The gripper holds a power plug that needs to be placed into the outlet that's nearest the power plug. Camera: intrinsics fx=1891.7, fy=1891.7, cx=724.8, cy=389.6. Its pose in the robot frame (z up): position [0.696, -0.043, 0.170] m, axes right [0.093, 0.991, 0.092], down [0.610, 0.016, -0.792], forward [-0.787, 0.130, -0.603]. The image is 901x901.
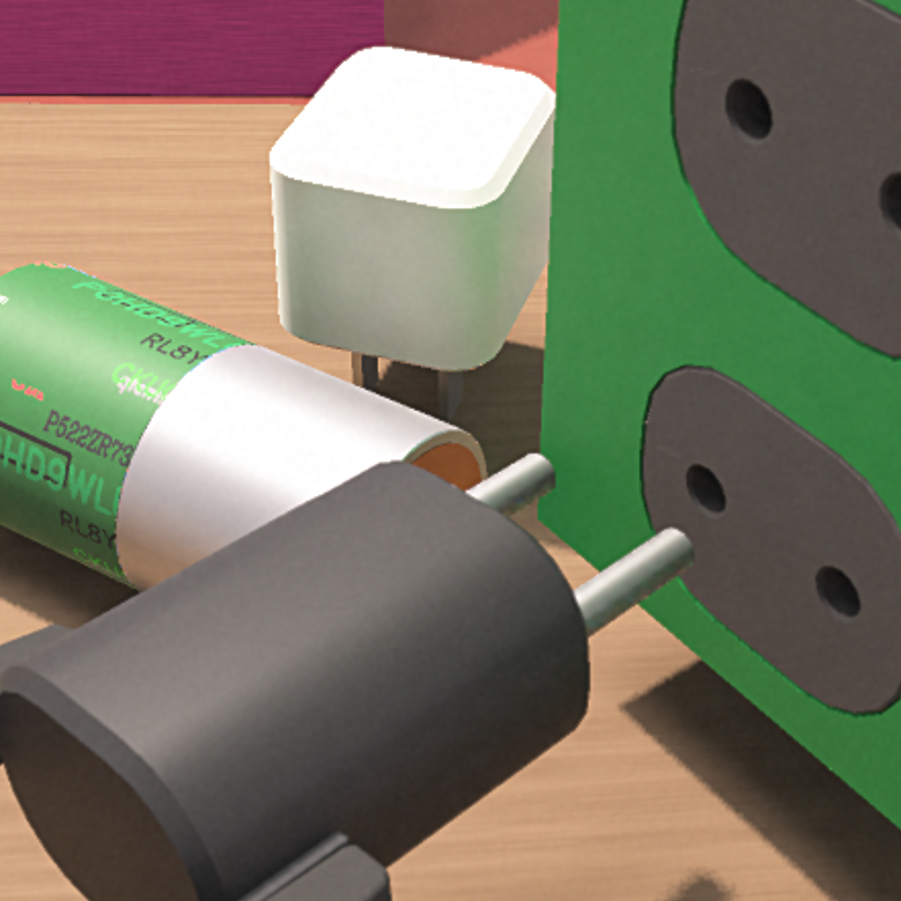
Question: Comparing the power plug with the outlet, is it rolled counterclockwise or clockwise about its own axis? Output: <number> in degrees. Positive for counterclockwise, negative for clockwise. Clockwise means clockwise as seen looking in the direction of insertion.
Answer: 6
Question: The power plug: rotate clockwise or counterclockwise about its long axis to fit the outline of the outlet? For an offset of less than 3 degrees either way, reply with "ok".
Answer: clockwise
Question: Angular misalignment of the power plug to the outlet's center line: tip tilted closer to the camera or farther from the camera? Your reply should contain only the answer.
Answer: farther
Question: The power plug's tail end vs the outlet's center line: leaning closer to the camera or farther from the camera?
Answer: closer
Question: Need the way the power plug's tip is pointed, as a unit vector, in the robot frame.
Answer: [-0.69, 0.73, 0.00]
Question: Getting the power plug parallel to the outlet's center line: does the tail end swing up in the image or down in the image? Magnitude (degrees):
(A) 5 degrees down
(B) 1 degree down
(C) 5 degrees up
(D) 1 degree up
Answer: C
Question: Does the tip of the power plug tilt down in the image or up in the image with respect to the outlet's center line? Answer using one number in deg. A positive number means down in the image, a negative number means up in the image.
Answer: -5
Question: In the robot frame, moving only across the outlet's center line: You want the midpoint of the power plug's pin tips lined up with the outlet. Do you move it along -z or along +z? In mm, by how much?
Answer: 0.2 mm -z
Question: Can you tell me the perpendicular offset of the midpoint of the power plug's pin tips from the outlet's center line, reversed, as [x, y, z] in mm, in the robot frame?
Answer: [10.6, 8.1, -0.2]
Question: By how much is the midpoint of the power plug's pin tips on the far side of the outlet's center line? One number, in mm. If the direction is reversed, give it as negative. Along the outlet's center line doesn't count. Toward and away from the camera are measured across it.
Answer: 8.1
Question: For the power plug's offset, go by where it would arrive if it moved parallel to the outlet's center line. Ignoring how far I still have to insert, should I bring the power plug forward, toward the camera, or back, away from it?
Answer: I should bring it forward.
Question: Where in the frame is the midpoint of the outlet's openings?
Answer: x=770, y=541
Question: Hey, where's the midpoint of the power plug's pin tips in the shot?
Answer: x=611, y=507
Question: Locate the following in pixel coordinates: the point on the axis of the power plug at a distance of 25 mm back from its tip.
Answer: x=421, y=628
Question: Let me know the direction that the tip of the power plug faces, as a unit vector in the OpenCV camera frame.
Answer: [0.66, -0.41, 0.64]
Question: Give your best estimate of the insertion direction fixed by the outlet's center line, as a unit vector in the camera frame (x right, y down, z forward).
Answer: [0.73, -0.36, 0.58]
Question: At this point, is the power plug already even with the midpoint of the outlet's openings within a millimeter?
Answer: no
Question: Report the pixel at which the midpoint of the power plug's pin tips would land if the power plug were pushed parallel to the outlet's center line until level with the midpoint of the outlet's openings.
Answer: x=681, y=470
